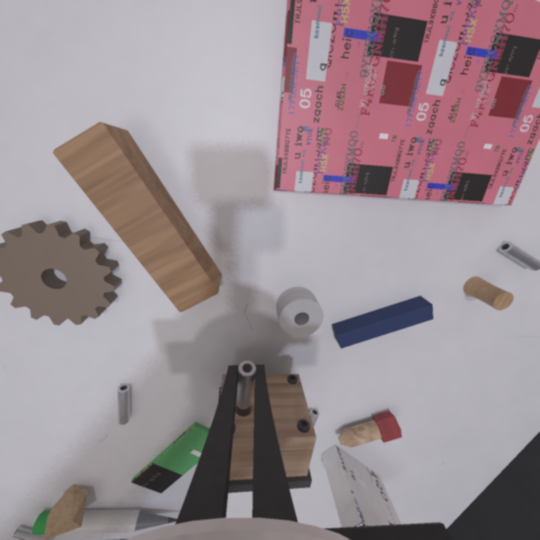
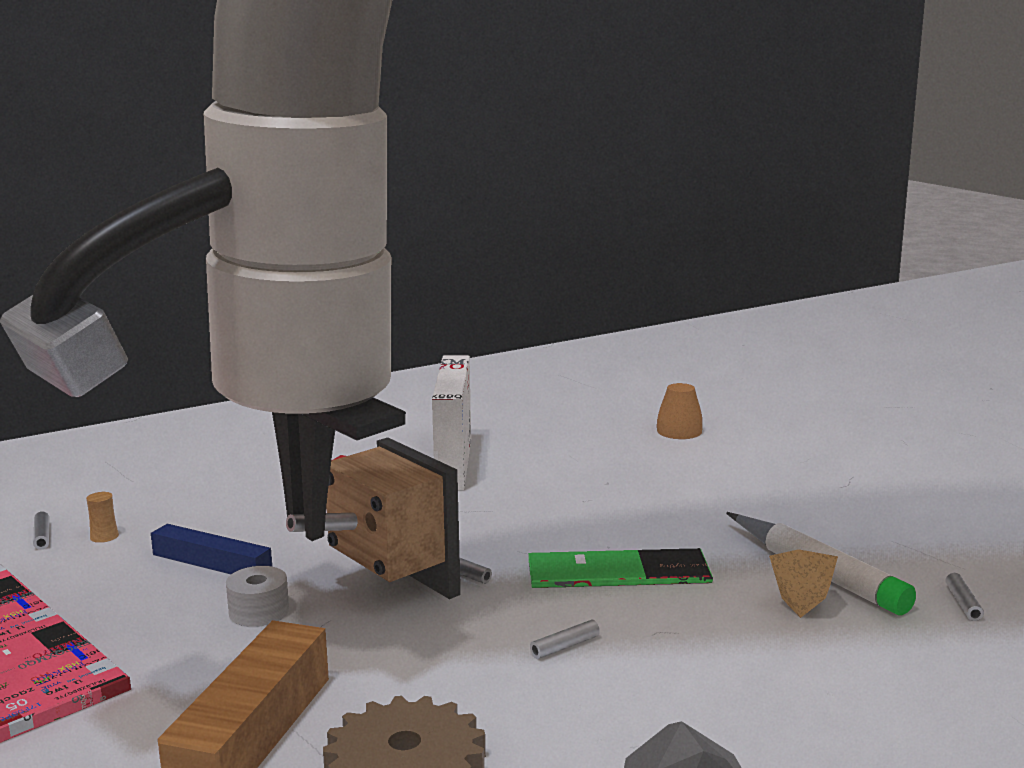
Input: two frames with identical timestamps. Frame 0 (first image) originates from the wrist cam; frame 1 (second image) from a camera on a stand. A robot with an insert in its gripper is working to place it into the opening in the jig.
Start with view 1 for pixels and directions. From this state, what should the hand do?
Swing the insert's tail end 16 deg farther from the camera, pivoting on its leading end. Move the insert 3.7 mm farther from the camera. Then guide it straight in.
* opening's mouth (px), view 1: (243, 408)
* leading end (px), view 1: (243, 401)
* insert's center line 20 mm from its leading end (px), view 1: (245, 381)
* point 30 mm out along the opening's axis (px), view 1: (247, 364)
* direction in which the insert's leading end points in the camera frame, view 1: [-0.11, 0.78, 0.61]
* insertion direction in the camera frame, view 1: [-0.10, 0.92, 0.37]
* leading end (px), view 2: (352, 521)
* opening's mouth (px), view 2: (369, 522)
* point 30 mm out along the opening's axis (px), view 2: (310, 542)
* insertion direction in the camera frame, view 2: [0.76, -0.21, 0.61]
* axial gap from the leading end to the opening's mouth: 9.1 mm
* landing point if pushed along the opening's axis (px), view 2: (369, 515)
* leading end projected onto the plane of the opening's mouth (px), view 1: (242, 414)

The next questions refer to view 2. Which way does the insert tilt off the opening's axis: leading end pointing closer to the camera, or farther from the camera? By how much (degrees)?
8 deg farther

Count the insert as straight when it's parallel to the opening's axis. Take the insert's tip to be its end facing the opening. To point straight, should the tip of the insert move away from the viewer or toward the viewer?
toward
